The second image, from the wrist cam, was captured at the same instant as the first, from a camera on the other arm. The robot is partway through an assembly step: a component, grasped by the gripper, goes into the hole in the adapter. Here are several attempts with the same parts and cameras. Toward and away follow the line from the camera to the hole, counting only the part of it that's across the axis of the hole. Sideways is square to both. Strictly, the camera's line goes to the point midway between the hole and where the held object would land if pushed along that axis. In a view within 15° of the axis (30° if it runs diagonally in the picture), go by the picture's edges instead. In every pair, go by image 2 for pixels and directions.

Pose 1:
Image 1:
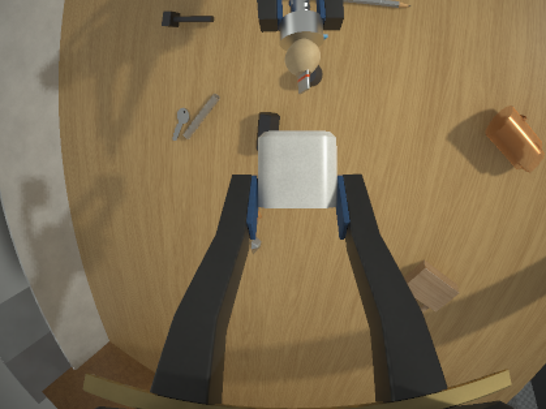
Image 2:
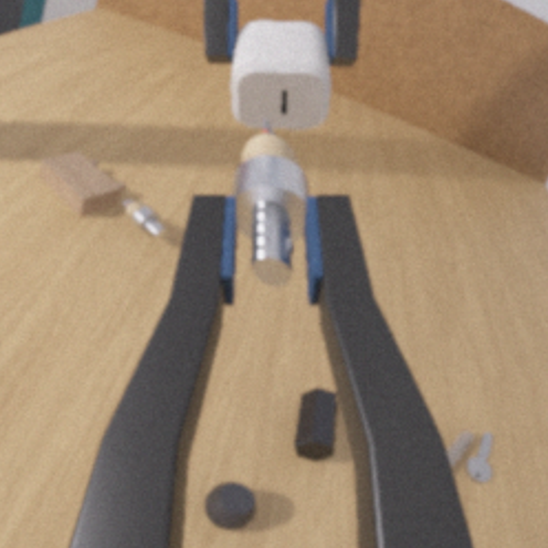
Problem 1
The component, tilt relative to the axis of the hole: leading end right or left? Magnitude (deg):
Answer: 2° left

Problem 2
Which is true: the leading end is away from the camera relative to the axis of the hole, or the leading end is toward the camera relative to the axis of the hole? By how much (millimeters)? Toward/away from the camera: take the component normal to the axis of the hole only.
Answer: 3 mm toward

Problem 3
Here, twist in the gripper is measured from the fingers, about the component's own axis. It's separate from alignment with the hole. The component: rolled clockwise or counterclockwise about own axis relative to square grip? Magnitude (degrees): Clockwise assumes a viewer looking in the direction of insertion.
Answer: 23° counterclockwise

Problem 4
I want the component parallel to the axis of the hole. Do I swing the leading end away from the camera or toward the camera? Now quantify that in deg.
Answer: 0°

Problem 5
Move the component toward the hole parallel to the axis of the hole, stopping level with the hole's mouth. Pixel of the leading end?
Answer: (271, 94)

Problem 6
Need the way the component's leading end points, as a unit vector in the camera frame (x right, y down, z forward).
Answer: [0.02, -0.68, 0.73]

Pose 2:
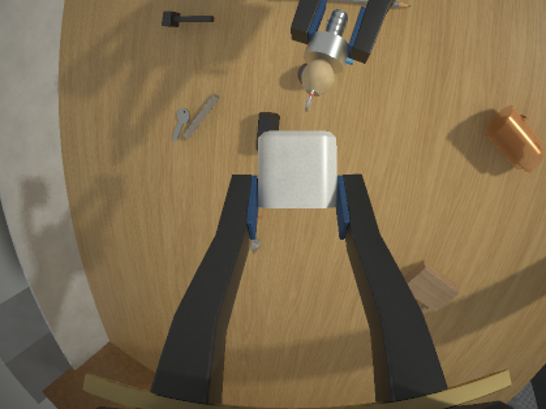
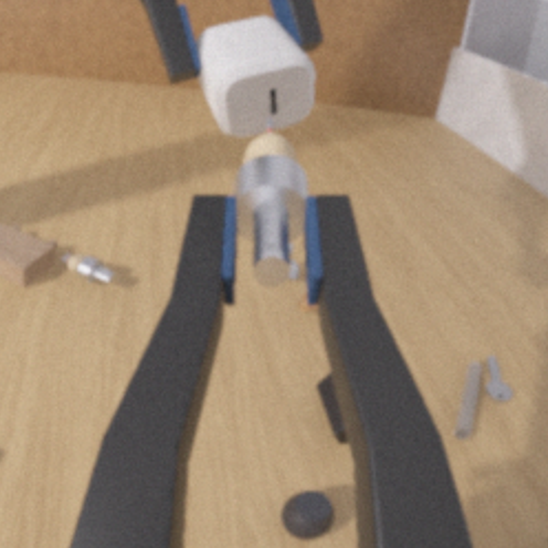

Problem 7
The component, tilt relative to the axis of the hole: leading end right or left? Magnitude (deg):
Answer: 18° right

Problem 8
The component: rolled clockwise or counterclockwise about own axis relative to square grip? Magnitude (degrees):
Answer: 0°

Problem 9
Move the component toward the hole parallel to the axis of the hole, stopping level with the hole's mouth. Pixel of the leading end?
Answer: (257, 108)

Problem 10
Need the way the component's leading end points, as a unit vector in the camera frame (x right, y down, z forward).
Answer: [0.02, -0.68, 0.73]
